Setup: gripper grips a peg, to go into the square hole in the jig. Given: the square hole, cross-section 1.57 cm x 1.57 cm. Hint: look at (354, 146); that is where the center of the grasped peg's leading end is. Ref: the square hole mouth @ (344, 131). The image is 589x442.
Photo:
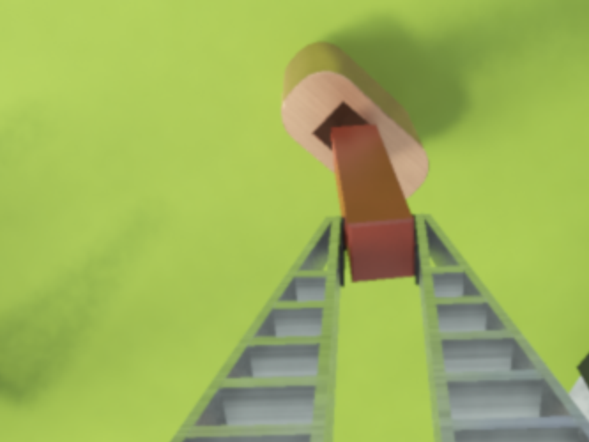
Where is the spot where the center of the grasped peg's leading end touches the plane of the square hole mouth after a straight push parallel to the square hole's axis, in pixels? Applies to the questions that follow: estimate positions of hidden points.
(354, 145)

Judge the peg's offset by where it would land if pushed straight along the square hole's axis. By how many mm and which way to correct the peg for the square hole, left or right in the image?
2.5 mm left

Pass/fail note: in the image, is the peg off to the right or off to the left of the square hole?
Off to the right

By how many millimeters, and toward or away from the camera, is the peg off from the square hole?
5.9 mm away from the camera.

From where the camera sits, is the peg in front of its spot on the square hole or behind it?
behind

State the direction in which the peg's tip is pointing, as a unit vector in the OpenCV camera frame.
[-0.11, -0.31, 0.95]

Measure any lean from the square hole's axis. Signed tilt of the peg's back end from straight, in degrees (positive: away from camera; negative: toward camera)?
-4°
